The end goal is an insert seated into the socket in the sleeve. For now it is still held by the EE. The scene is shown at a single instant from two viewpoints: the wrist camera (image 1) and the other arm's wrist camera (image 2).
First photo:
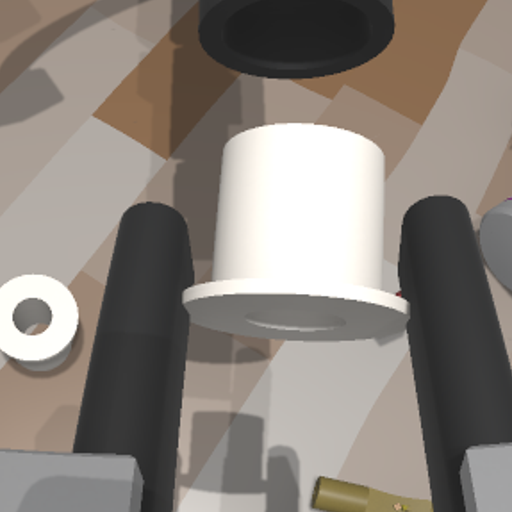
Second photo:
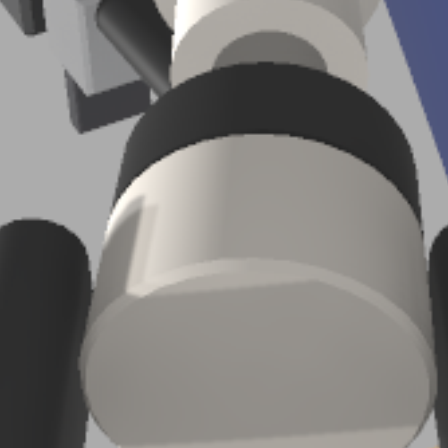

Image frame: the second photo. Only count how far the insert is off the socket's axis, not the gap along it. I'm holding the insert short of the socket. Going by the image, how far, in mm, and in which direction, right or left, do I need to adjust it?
0.7 mm, right

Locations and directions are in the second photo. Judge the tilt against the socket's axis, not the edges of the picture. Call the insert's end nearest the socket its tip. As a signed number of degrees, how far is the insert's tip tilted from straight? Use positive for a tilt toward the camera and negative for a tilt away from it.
-5°

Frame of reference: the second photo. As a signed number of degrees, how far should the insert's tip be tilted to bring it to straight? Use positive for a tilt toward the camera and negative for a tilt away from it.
+5°

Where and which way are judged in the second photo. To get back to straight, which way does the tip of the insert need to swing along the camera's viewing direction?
Toward the camera

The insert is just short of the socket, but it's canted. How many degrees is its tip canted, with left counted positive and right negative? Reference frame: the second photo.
-3°

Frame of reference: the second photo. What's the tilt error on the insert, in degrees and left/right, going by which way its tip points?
3° right

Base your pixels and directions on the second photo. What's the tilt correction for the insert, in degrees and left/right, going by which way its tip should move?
3° left
